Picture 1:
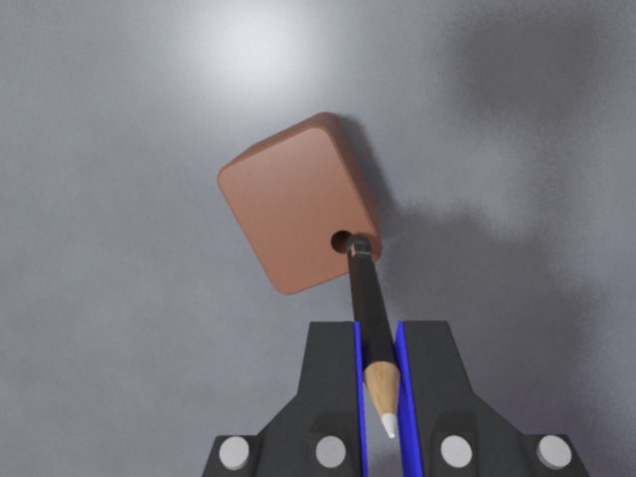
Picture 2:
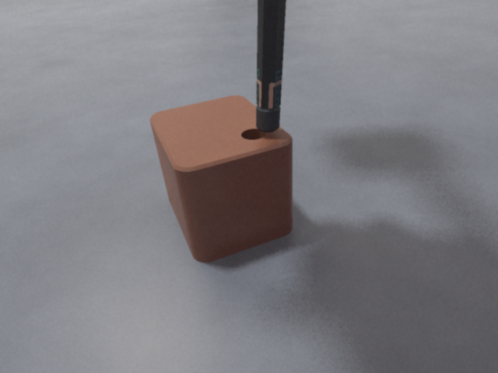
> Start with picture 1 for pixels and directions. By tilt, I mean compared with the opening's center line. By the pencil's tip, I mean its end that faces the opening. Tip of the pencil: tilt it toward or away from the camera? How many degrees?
Toward, 1.6°

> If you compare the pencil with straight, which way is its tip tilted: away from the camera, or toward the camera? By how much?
Away from the camera, 1.6 degrees

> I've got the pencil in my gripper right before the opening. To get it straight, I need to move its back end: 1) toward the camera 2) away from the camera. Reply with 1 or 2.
2

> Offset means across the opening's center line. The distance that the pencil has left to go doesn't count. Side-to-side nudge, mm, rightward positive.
-5.0 mm

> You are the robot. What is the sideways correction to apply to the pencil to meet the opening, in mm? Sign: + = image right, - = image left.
-5.0 mm

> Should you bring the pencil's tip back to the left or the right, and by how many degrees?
The right, 4.0°

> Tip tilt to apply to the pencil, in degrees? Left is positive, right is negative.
-4.0°

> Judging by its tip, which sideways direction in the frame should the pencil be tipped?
Right
